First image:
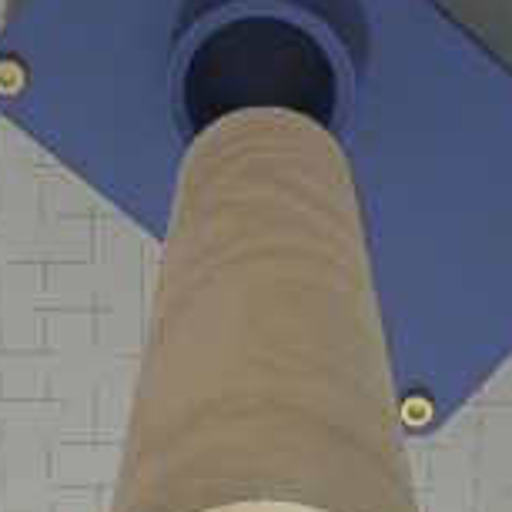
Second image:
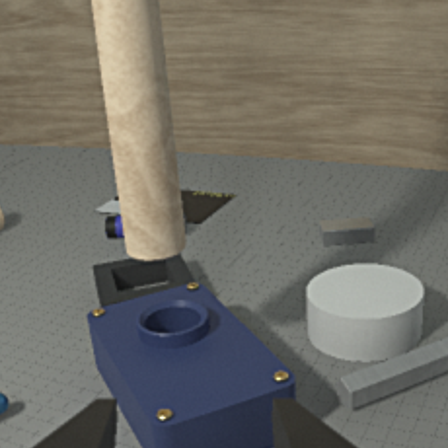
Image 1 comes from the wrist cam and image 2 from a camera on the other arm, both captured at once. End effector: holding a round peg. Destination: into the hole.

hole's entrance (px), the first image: (260, 95)
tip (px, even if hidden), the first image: (264, 190)
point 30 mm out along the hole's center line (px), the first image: (259, 140)
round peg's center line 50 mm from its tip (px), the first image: (264, 318)
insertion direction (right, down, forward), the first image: [0.00, -0.28, 0.96]
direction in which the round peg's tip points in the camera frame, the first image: [0.00, -0.28, 0.96]
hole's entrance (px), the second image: (172, 316)
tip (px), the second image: (156, 249)
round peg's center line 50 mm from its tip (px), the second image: (140, 123)
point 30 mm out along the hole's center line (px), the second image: (163, 249)
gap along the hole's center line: 33 mm
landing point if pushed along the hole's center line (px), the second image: (166, 323)
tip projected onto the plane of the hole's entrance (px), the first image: (264, 133)
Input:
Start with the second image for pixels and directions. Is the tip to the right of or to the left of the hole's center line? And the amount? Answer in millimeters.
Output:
left, 3 mm
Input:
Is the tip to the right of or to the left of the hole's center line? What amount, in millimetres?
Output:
left, 3 mm
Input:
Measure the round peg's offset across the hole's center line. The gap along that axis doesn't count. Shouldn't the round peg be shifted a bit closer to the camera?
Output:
No
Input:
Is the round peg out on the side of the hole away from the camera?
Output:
No
